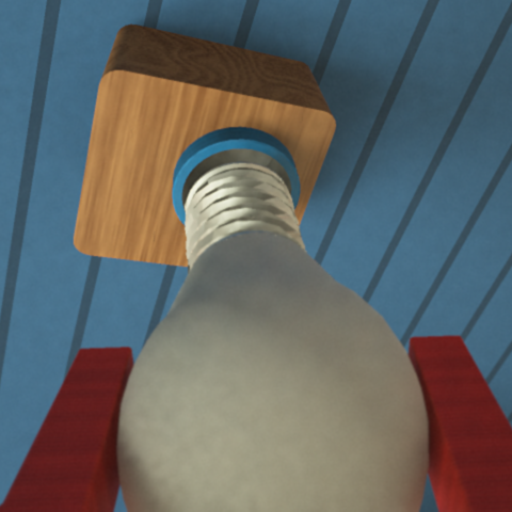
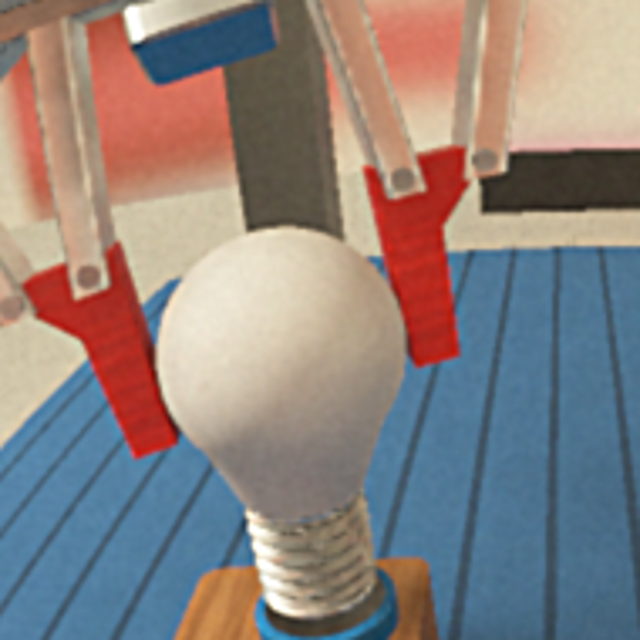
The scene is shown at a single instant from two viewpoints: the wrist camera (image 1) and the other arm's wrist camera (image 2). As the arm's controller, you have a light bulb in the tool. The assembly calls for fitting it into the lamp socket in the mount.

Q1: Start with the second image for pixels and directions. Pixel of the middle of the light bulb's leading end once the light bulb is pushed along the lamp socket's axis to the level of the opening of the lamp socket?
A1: (323, 597)

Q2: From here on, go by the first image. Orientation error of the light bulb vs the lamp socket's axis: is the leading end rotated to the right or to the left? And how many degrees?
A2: left, 1 degree

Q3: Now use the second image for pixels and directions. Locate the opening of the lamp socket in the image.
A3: (324, 599)

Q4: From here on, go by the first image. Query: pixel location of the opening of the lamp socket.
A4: (237, 195)

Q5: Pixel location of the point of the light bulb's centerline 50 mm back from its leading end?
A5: (268, 390)

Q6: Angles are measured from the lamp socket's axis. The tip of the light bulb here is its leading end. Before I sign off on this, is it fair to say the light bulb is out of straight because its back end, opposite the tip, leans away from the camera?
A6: Yes

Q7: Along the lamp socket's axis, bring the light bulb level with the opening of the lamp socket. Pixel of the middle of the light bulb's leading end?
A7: (236, 193)

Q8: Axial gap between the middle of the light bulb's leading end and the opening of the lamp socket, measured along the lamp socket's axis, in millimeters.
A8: 3.6 mm

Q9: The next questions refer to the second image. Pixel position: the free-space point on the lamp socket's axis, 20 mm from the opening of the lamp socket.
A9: (308, 523)

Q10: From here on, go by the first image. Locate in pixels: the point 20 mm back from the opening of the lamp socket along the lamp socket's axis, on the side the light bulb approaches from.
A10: (244, 249)

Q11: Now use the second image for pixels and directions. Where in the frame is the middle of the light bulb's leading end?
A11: (320, 584)

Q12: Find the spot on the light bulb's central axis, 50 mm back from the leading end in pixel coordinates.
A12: (285, 378)

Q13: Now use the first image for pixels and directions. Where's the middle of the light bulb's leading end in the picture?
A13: (237, 202)

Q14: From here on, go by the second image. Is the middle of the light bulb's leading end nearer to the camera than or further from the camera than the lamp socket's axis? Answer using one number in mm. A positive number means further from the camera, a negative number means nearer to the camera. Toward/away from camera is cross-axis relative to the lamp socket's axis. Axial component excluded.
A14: 0.6

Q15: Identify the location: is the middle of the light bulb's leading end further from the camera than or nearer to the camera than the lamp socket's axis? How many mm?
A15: further, 0.6 mm
